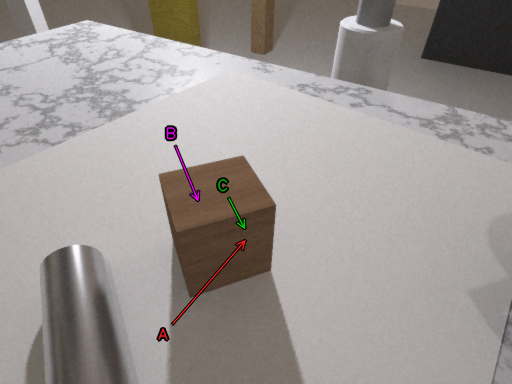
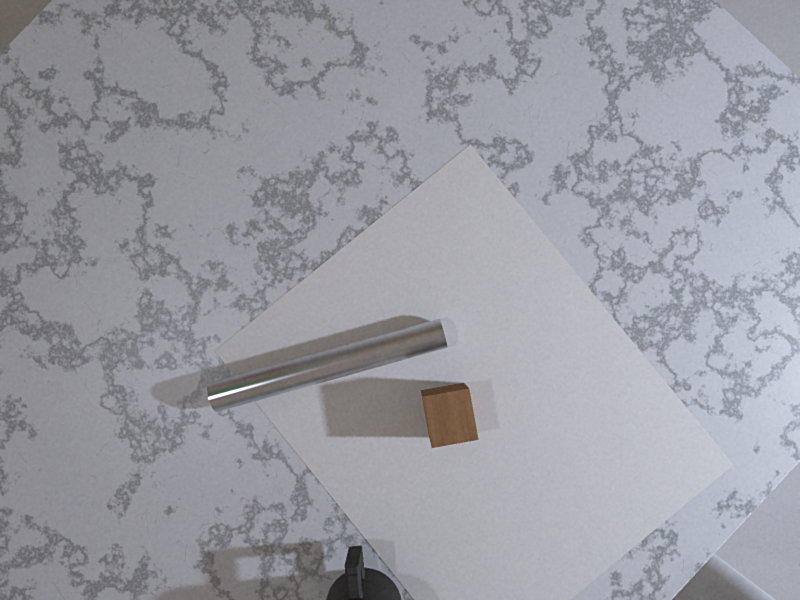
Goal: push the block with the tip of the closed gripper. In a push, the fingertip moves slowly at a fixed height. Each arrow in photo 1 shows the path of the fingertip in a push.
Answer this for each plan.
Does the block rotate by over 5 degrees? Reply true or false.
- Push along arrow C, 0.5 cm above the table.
true
